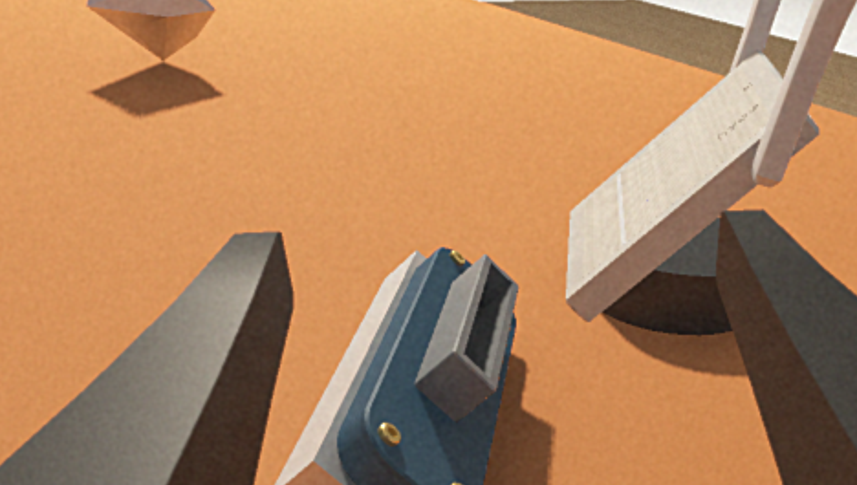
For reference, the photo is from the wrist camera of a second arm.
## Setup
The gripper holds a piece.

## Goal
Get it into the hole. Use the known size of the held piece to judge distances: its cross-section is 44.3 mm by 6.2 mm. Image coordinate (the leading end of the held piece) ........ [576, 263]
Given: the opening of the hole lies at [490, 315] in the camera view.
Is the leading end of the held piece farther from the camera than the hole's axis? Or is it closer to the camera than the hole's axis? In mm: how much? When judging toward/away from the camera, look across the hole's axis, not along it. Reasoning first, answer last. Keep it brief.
Leading end at [576, 263], hole at [490, 315]
Gap along the axis ≈ 22.7 mm
Pushed straight in, it lands at [496, 331]
Its miss has a component of 6.7 px closer to the camera
Scale that way ≈ 1.83 px/mm
Offset = 6.7 / 1.83 = 3.7 mm
Final answer: 3.7 mm closer
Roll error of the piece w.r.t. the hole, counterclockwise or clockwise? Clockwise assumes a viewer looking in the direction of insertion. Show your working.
Across its leading end, its midline runs from [568, 255] to [584, 271]
Matched to the hole, that would run from [568, 255] to [584, 272]
So it's rolled about 2° counterclockwise
Final answer: counterclockwise
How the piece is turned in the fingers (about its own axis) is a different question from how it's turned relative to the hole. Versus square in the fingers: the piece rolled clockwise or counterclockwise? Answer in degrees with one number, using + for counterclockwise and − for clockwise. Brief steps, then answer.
Across its leading end, its midline runs from [568, 255] to [584, 271]
Square in the fingers, that would run from [568, 255] to [584, 272]
So it's rolled about 2° counterclockwise
Final answer: 2
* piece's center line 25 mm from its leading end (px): [670, 184]
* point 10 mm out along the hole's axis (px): [524, 286]
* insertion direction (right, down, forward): [-0.74, 0.60, 0.30]
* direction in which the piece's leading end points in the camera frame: [-0.74, 0.60, 0.30]
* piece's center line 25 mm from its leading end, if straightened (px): [670, 184]
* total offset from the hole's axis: 5.0 mm
